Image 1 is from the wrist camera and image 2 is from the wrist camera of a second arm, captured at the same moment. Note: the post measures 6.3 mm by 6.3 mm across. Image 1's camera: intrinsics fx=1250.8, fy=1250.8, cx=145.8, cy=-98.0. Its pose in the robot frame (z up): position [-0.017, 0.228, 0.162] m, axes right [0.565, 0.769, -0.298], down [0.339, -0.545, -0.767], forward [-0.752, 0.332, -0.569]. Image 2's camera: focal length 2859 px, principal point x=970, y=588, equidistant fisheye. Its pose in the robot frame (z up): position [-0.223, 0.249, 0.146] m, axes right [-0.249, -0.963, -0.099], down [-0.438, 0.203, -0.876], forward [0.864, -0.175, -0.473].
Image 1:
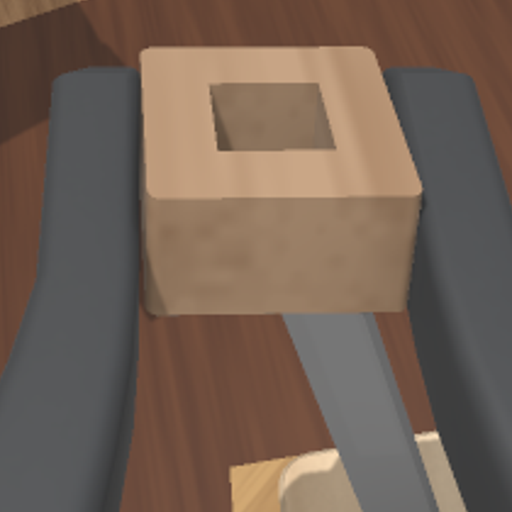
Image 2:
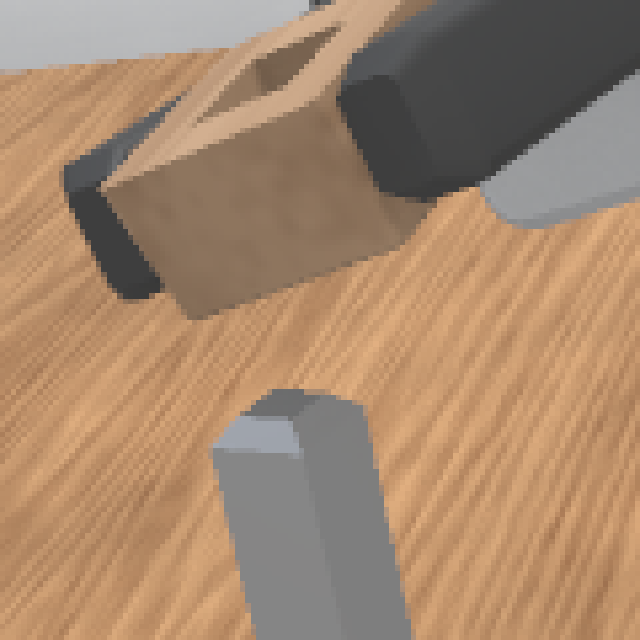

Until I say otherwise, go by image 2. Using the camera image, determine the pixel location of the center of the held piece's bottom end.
x=356, y=209
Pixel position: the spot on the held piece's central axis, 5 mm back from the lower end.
x=309, y=136
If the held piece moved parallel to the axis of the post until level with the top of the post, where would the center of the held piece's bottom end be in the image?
x=380, y=334
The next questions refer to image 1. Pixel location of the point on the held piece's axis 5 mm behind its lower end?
x=266, y=169
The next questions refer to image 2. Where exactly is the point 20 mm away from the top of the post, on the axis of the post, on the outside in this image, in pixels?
x=209, y=58
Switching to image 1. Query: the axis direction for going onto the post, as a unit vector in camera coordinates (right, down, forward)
[0.30, 0.77, 0.57]
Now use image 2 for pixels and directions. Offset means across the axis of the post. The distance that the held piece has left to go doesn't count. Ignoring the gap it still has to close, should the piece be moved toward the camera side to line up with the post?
Yes
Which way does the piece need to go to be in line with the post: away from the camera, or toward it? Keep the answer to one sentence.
It needs to go toward the camera.
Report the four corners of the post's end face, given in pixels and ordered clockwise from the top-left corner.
x=238, y=416, x=273, y=388, x=325, y=392, x=290, y=420
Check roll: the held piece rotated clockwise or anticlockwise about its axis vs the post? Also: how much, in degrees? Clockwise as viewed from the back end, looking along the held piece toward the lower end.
3° anticlockwise
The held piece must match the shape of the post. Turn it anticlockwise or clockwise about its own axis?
clockwise
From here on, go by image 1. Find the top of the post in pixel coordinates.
x=284, y=191
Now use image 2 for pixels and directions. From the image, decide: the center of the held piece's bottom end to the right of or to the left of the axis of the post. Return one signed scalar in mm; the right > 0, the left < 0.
6
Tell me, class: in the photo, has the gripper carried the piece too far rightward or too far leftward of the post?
It has carried it too far rightward.
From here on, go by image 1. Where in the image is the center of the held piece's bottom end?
x=262, y=228
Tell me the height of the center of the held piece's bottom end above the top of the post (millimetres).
8
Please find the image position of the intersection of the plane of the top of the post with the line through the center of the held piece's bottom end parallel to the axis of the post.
x=288, y=295
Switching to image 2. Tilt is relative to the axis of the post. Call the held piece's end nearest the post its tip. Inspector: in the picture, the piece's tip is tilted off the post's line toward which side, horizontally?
Right
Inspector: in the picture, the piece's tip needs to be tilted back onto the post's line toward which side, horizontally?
Left
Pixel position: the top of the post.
x=282, y=404
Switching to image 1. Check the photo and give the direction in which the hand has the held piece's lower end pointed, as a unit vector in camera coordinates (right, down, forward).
[-0.01, 0.90, 0.43]
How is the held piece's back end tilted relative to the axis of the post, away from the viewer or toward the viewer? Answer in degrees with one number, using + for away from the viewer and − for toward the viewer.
7
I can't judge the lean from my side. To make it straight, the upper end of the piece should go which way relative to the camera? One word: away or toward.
toward
